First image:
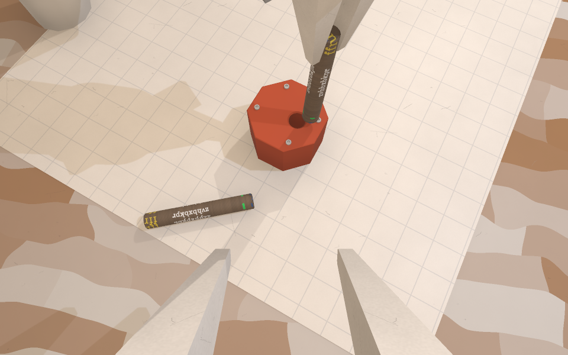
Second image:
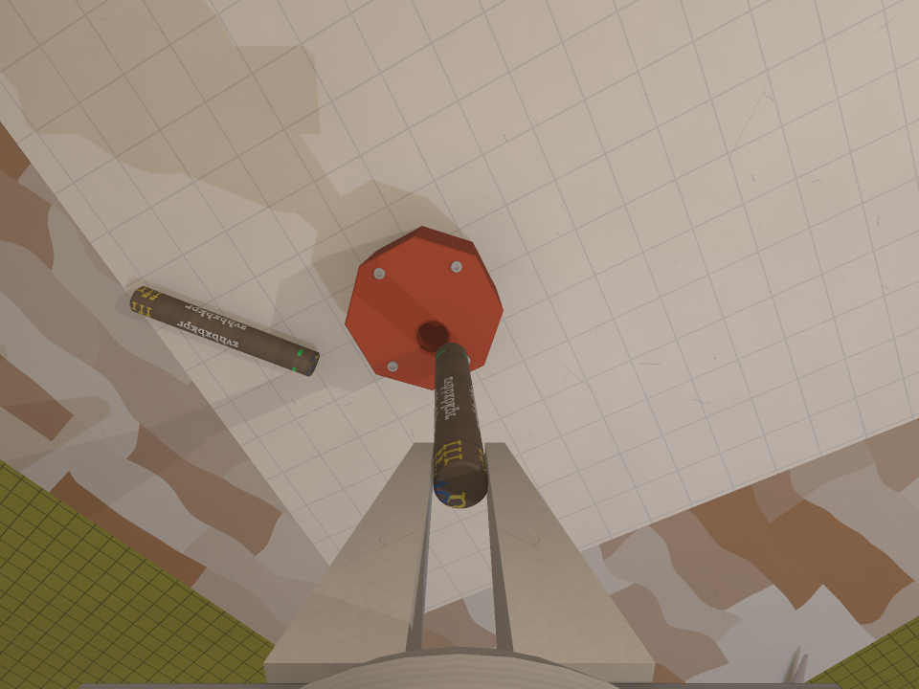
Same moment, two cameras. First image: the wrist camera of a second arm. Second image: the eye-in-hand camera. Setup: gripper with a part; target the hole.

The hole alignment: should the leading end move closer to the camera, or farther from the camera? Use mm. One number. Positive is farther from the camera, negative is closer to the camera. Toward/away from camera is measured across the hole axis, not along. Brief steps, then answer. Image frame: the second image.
The second image: leading end at [451, 357], hole at [432, 338]
The first image: leading end at [310, 116], hole at [297, 119]
Let g be the gap along the axis, d the offset away from the second image's camera, and s the offset to the right in the second image
s ≈ 8.5 mm
In the second image it looks 6.3 mm out along the axis: 0.32 g + 0.95 d - 0.06 s = 6.3
In the first image it looks 3.6 mm out along the axis: 0.47 g - 0.73 d + 0.49 s = 3.6
Solving: g = 6.5 mm, d = 5.0 mm
Answer: -5.0
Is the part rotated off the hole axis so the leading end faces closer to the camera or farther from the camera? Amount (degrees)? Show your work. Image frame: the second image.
If it were straight, the part would be seen about 20° from end-on
It's seen about 20° from end-on
Its back end leans 20 - 20 = 0°
Answer: 0°
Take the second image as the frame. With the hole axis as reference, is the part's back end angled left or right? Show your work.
Leading end at [451, 357]
50 mm back along its center line: [455, 413]
If it were straight, that would be at [448, 414]
The difference has a component of 6.7 px right
At about 3.26 px/mm, that's 6.7 / 3.26 = 2.1 mm
Its back end leans asin(2.1 / 50) = 2° that way, so its leading end points left
Answer: Right
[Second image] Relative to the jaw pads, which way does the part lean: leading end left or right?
Left
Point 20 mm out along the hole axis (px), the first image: [298, 106]
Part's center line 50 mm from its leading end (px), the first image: [319, 76]
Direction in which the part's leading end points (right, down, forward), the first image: [-0.04, 0.35, 0.93]
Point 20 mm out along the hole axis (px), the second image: [429, 354]
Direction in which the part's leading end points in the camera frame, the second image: [-0.04, -0.32, 0.95]
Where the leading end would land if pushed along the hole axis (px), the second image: [451, 351]
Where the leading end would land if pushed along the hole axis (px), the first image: [309, 120]
